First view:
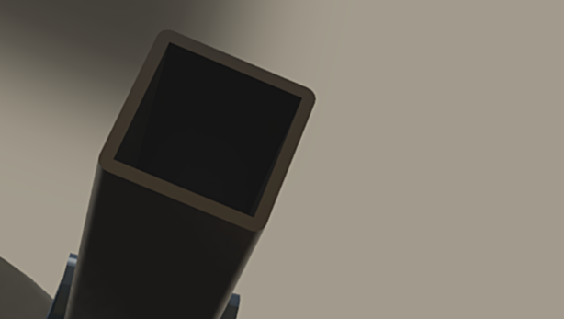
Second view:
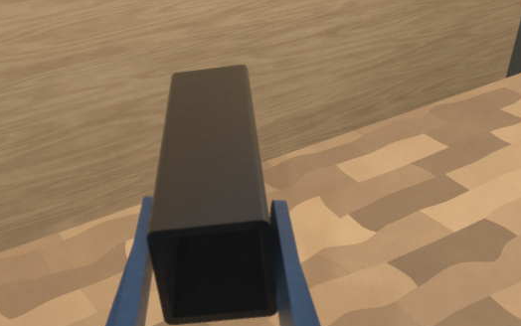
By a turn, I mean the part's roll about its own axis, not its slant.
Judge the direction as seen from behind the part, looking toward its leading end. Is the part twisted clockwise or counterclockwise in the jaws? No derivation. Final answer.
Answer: counterclockwise
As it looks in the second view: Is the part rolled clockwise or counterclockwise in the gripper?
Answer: counterclockwise
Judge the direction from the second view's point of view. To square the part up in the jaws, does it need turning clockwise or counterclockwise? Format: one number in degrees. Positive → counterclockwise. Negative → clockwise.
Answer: -9
